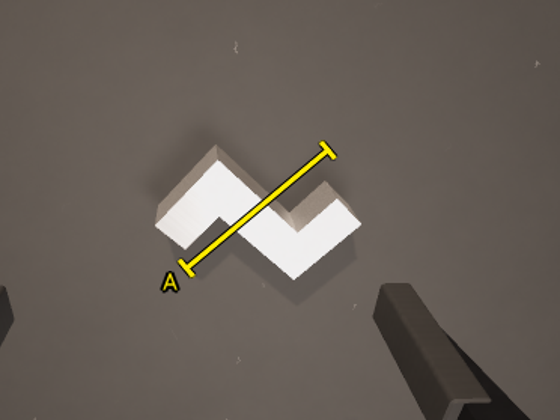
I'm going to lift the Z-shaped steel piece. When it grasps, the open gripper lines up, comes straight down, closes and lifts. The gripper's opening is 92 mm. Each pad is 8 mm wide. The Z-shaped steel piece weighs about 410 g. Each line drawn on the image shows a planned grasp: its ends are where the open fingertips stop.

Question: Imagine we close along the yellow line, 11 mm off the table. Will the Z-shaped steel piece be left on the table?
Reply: No.
